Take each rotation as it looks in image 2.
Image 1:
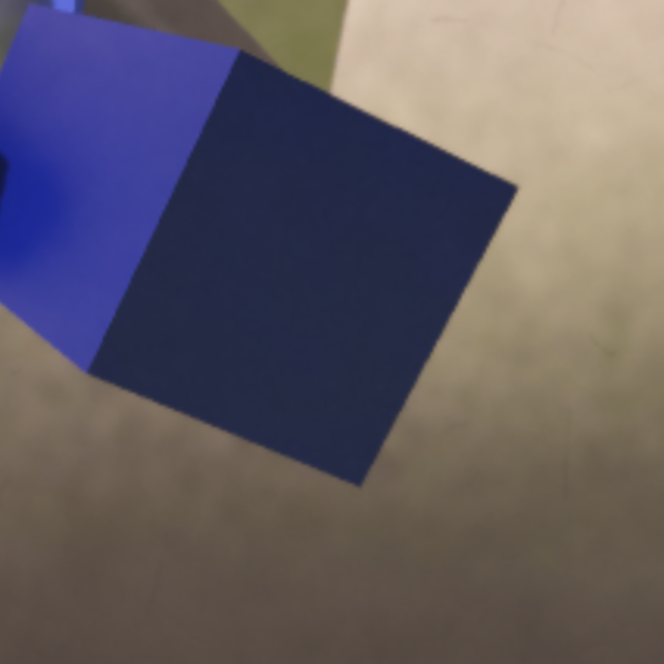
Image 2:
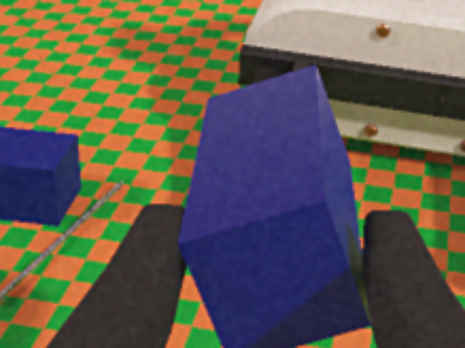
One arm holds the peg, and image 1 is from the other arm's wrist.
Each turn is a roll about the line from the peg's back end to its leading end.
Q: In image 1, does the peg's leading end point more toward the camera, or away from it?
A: Toward
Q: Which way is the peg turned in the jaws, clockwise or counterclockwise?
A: Counterclockwise
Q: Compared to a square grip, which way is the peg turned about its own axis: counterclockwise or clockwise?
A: Counterclockwise
